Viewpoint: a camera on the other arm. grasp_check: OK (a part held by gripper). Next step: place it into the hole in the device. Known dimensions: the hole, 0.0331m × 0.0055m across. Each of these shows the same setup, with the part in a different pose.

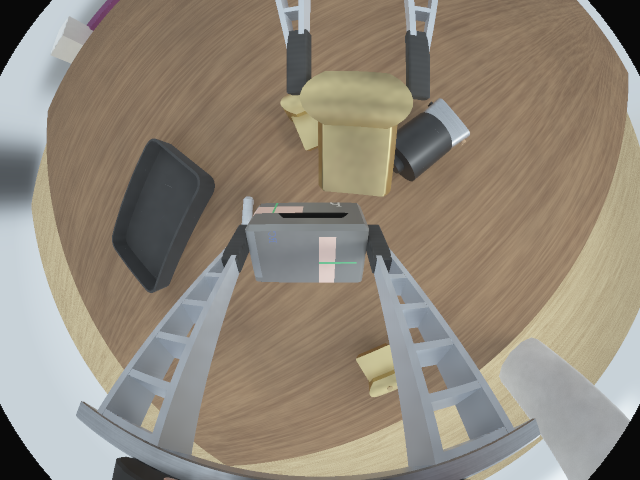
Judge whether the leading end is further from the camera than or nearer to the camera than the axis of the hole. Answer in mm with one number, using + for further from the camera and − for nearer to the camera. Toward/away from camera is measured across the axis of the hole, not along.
1.4
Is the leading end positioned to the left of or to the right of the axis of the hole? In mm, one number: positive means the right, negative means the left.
18.0
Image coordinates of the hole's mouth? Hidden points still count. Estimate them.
(313, 215)

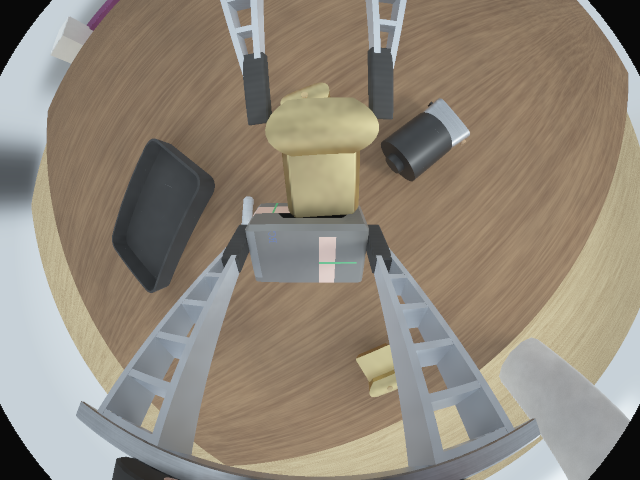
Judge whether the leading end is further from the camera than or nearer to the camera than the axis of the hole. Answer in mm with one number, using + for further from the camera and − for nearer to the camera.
0.3
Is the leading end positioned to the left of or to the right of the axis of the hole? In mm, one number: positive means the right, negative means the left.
5.1
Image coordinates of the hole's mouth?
(313, 215)

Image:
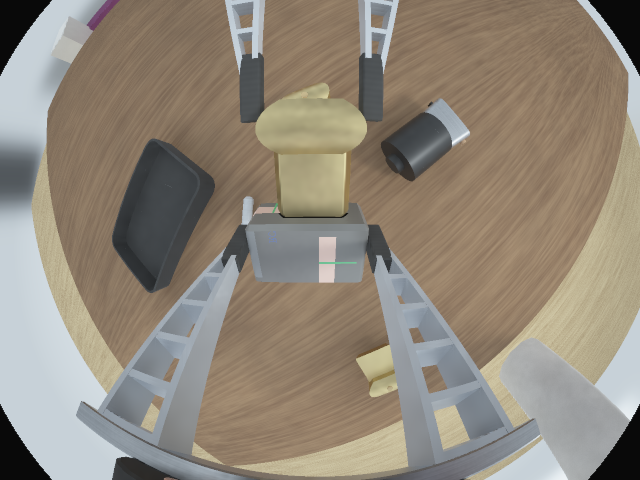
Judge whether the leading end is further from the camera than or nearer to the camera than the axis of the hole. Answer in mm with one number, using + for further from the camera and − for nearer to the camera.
0.0
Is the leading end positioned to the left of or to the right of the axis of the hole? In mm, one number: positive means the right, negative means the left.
0.0
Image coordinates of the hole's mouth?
(313, 215)

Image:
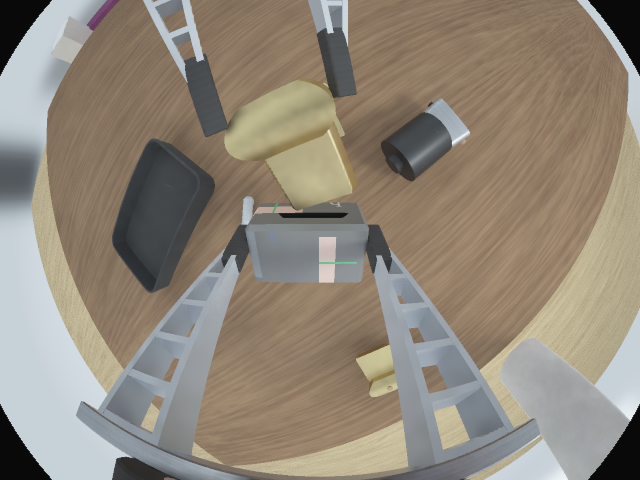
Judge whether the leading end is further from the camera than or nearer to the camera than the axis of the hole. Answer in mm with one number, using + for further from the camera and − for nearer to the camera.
-0.4
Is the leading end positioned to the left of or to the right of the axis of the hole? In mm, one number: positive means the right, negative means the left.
4.8
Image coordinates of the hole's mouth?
(313, 215)

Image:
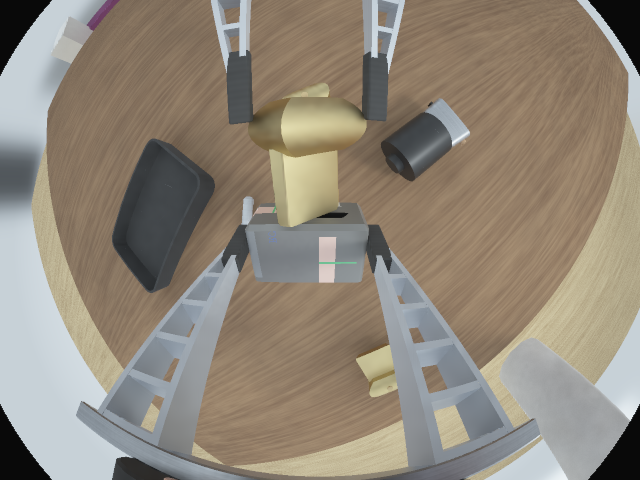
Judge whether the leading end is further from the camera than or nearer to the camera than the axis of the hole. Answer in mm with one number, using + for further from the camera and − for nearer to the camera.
-2.2
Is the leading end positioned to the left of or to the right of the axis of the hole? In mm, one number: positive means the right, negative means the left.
-0.2
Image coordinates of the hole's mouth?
(313, 215)

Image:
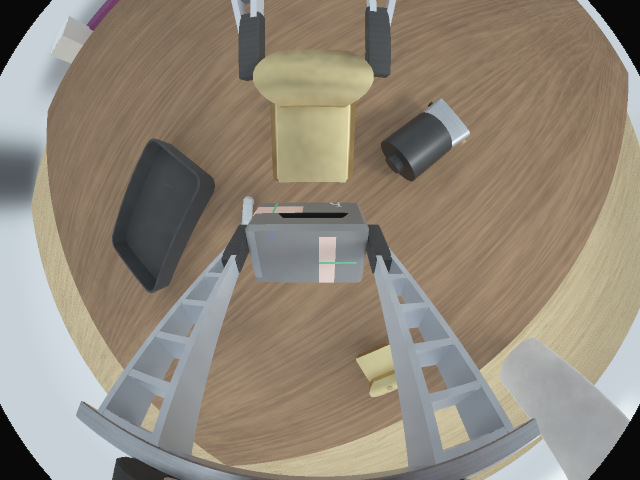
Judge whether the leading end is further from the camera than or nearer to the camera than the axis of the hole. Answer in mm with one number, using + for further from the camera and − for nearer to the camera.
-5.9
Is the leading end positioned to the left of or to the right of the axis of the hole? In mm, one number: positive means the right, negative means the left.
0.1
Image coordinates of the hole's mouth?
(313, 215)

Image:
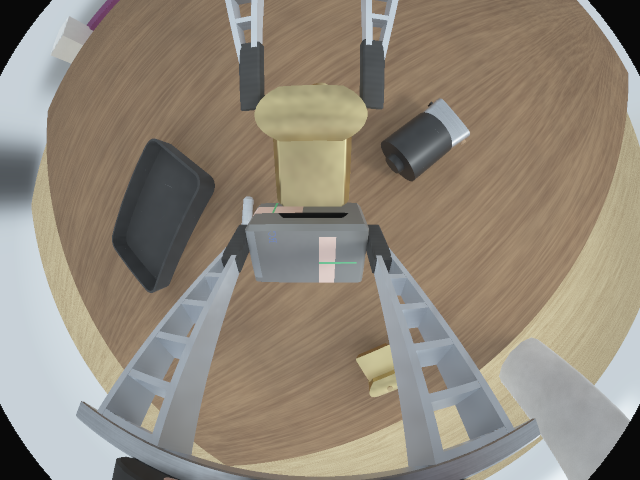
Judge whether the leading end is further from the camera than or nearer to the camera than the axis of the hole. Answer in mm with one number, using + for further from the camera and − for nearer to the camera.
0.0
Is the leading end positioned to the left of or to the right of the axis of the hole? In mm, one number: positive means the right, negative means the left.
0.0
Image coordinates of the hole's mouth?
(313, 215)

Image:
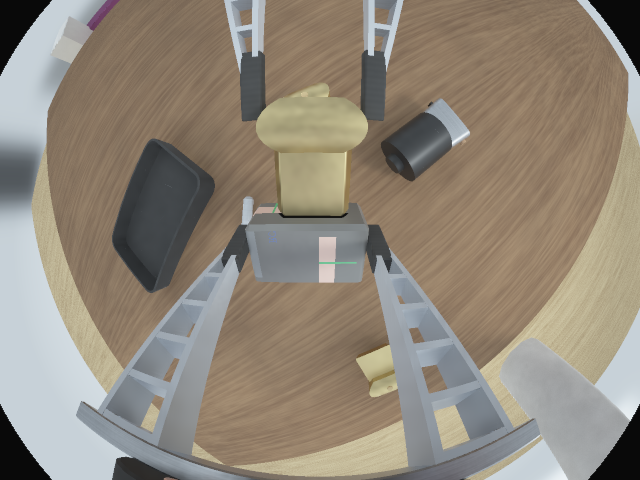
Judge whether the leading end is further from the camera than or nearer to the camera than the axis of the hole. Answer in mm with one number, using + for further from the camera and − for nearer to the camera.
0.0
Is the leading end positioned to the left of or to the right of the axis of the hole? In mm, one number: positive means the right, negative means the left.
0.0
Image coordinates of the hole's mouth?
(313, 215)
